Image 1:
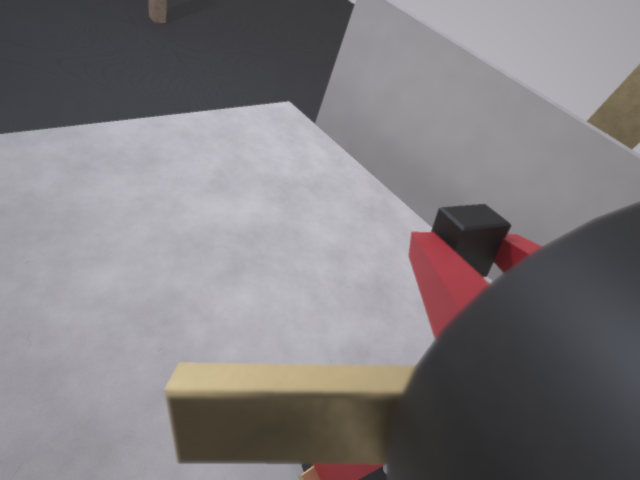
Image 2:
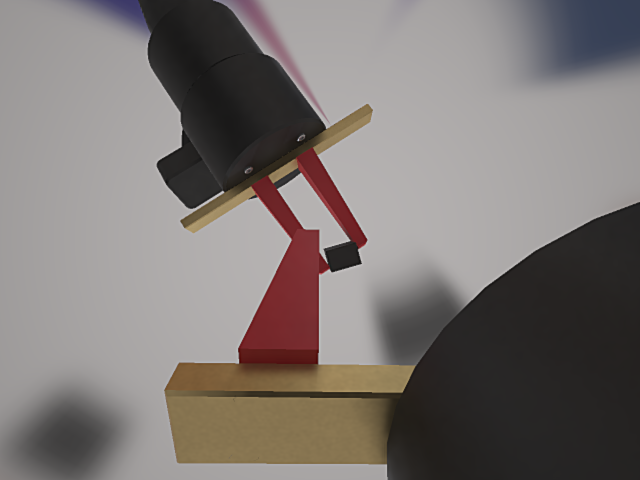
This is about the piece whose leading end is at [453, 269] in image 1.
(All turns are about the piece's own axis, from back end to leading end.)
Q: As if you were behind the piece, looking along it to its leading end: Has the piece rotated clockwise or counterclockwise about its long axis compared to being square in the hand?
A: counterclockwise
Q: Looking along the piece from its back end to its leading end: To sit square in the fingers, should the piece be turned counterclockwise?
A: no
